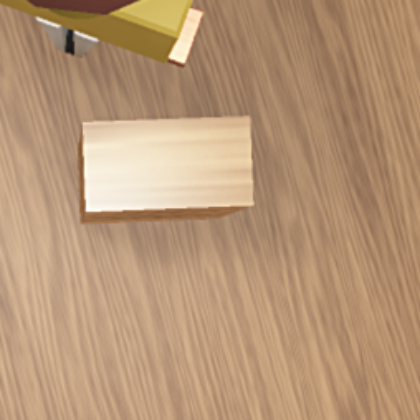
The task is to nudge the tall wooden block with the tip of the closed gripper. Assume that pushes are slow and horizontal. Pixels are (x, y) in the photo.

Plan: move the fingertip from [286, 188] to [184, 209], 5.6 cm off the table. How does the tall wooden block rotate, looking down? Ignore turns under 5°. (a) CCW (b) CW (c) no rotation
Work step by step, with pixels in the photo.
In the photo, it goes mostly left.
The center of mass is at [156, 175].
The push's line passes below the center of mass.
Pushing left, below the center of mass, turns it clockwise.
Answer: b
